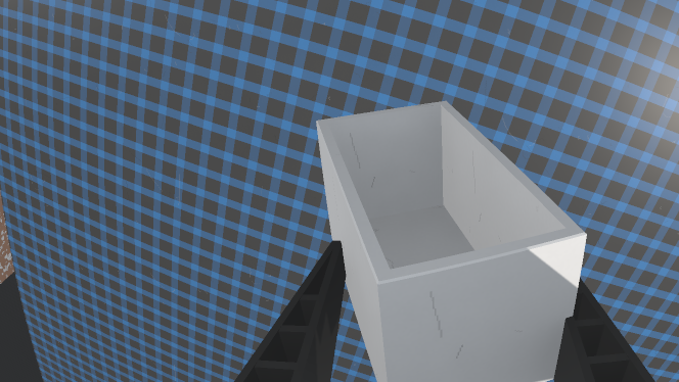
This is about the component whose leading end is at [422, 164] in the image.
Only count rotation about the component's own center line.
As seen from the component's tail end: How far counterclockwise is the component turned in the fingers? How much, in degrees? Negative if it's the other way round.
-19
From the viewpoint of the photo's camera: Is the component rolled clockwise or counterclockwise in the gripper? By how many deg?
counterclockwise, 19 degrees
